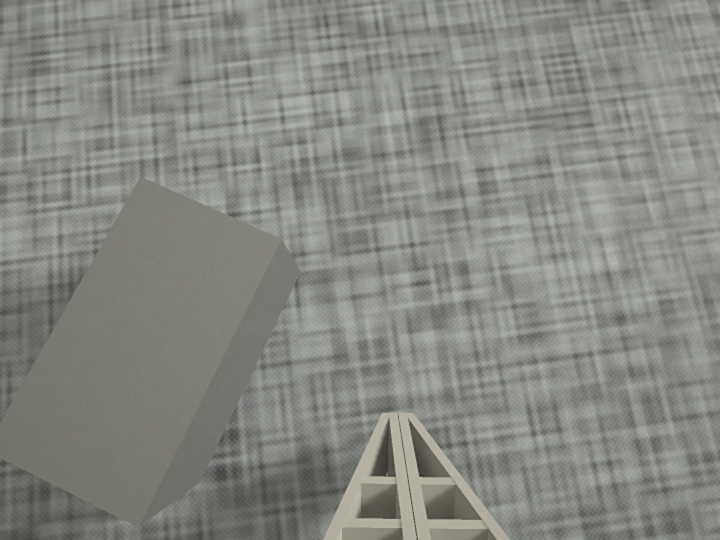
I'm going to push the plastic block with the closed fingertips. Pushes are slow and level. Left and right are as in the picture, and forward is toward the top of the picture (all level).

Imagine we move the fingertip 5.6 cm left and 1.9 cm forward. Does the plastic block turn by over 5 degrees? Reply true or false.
true
